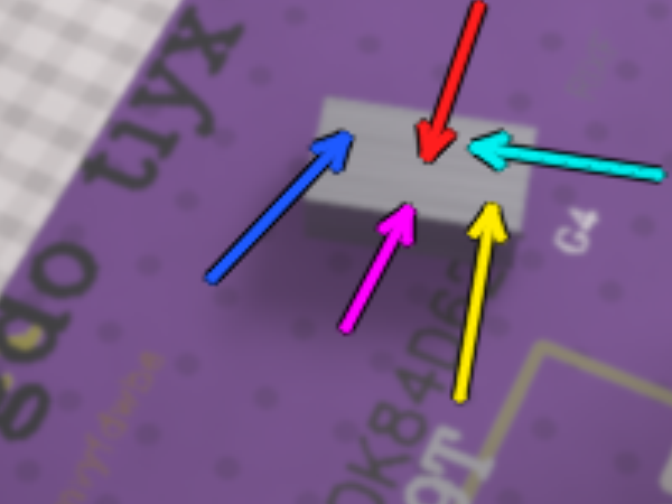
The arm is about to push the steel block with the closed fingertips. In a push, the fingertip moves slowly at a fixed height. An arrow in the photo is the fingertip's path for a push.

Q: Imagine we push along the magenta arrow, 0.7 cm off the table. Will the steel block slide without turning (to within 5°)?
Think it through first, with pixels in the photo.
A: The push goes from (345, 328) to (407, 211).
In the photo, it goes mostly up.
The center of mass is at (419, 182). Projected to the push's height, it's at (418, 187).
The push's line passes through the center of mass.
Pushing up, through the center of mass, slides it with almost no turn.
Answer: Yes
